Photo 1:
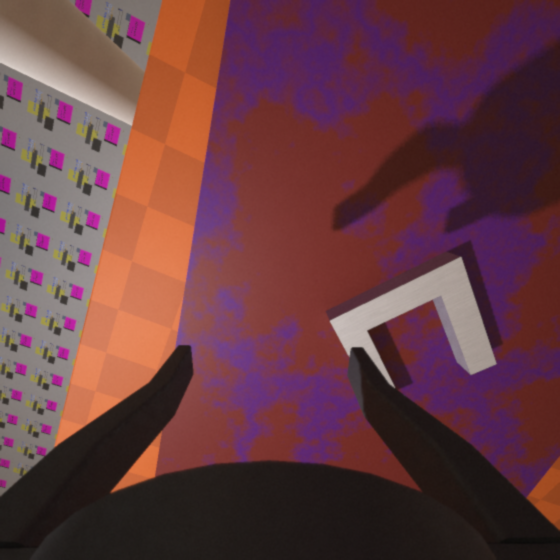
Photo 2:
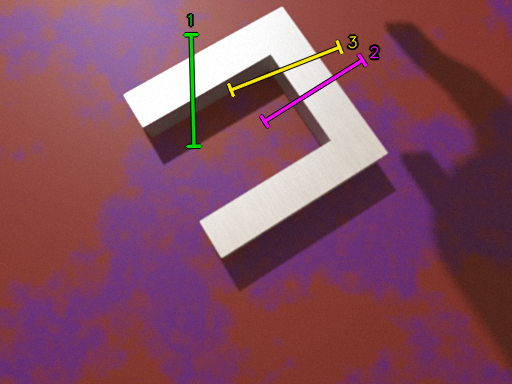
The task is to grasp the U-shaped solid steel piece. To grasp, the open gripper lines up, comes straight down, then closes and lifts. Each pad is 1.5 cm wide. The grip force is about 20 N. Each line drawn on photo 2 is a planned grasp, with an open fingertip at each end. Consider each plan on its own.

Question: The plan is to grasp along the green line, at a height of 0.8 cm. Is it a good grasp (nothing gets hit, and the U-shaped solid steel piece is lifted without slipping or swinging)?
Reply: No

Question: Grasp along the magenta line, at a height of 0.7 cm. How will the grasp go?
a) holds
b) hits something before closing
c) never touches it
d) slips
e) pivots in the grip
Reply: a
